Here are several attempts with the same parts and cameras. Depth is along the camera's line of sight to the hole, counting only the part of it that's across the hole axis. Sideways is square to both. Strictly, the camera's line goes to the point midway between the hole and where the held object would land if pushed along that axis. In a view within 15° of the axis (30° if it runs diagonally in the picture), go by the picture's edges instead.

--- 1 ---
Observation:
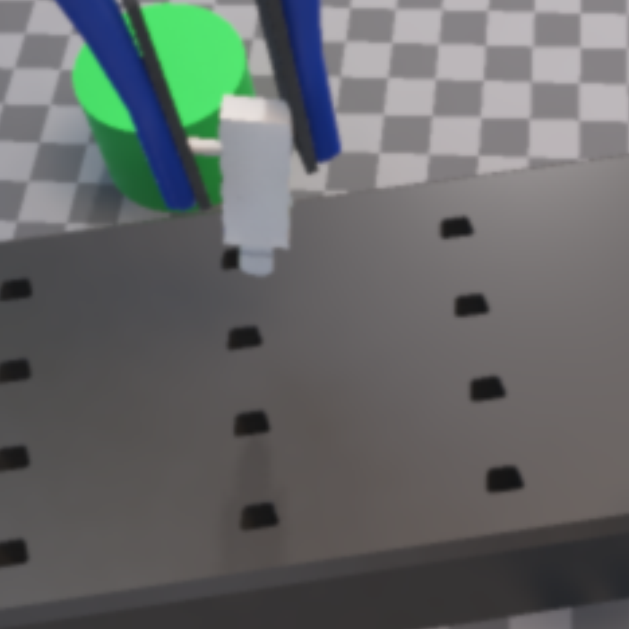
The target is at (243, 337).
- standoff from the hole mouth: 14 mm

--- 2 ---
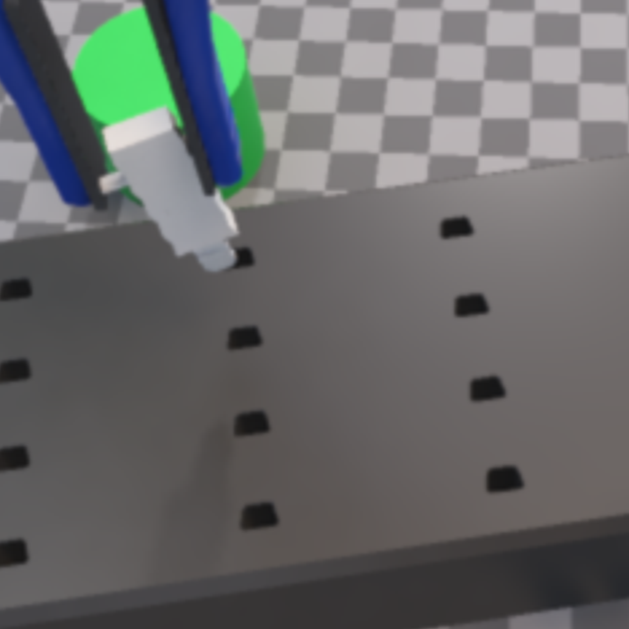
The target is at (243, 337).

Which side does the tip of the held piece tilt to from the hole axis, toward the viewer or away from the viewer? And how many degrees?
3° away
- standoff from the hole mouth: 13 mm

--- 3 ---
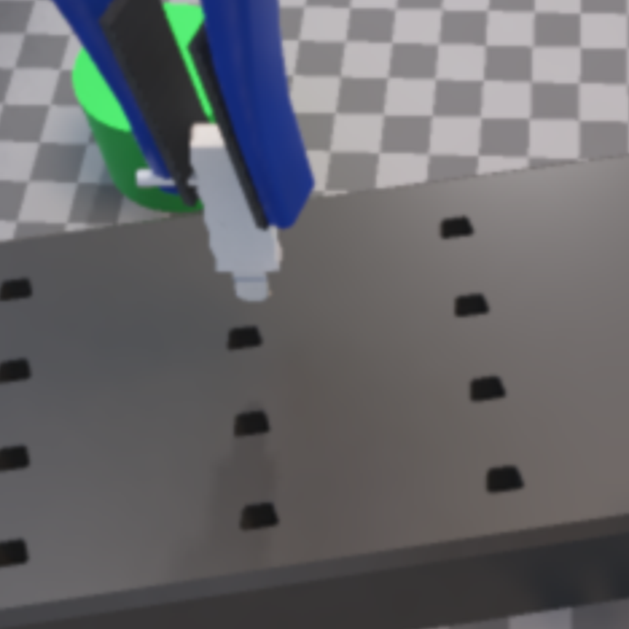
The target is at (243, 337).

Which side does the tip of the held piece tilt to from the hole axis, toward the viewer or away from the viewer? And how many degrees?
2° toward
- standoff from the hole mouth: 9 mm

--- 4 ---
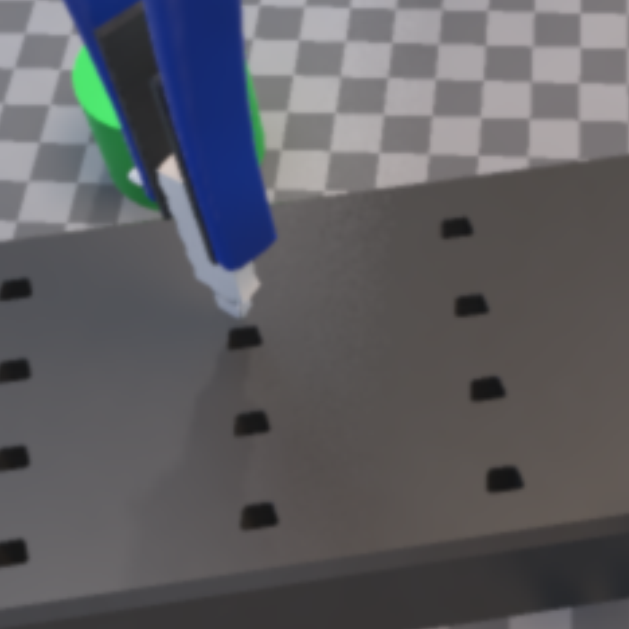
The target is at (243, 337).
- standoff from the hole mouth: 2 mm

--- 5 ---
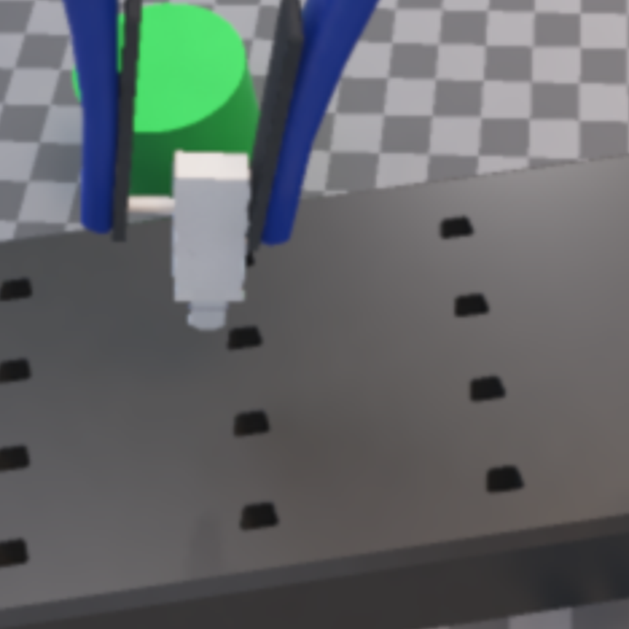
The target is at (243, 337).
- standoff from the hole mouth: 16 mm

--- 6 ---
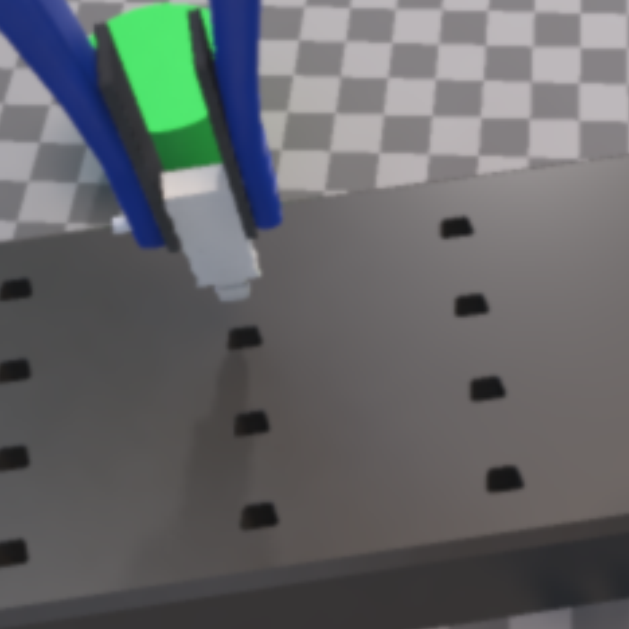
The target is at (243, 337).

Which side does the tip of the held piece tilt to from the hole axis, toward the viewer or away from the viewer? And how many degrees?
8° away
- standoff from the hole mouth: 5 mm
